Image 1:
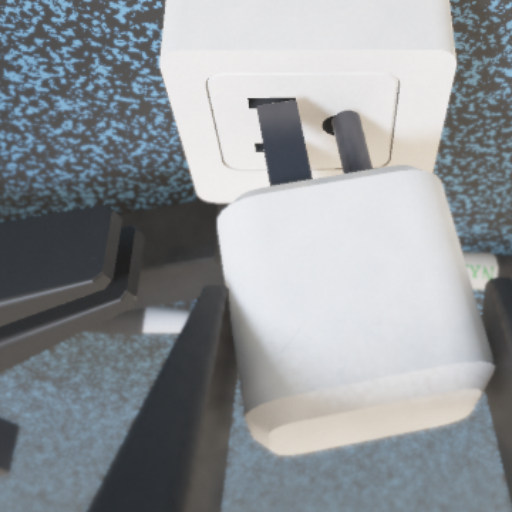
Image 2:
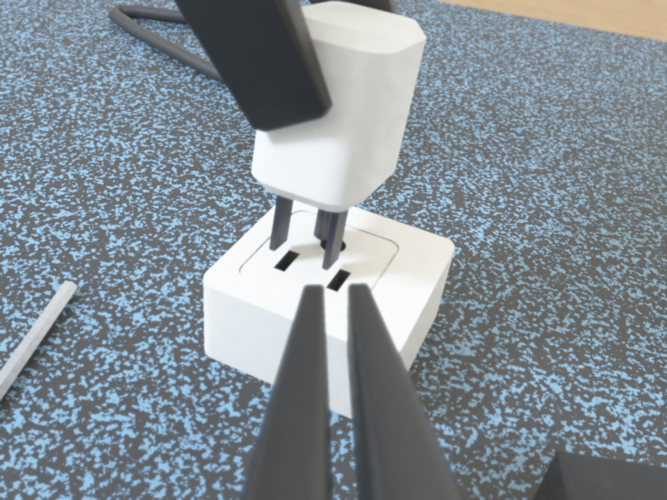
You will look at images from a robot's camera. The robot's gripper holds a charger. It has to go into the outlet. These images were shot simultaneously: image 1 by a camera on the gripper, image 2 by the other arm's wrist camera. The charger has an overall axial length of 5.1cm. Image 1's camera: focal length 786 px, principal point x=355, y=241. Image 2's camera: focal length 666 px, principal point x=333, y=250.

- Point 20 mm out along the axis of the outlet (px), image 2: x=331, y=182
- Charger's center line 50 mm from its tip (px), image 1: x=373, y=419
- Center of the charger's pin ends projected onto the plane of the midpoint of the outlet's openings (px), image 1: x=310, y=115
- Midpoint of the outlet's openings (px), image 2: x=322, y=258

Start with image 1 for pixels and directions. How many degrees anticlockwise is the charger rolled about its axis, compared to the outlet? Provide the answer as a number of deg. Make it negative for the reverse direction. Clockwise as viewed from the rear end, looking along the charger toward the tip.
1.1

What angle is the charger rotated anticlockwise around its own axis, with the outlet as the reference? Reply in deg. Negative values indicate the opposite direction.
1.1
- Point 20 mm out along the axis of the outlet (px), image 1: x=305, y=230
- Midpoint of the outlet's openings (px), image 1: x=305, y=126

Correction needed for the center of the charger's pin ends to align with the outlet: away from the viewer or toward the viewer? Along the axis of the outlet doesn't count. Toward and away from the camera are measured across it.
Away
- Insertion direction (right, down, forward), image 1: [-0.03, -0.89, 0.45]

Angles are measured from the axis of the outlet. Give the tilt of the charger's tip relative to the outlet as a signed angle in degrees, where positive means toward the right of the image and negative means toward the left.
-9.7°

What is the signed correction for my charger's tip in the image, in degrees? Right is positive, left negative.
9.7°
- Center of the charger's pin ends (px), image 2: x=312, y=246
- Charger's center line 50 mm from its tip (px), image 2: x=354, y=19
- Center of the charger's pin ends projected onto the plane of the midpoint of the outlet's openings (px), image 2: x=312, y=251
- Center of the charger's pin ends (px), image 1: x=310, y=122

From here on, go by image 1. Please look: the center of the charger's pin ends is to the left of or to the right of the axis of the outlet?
Right

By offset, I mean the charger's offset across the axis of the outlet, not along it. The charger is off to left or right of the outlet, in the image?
Right
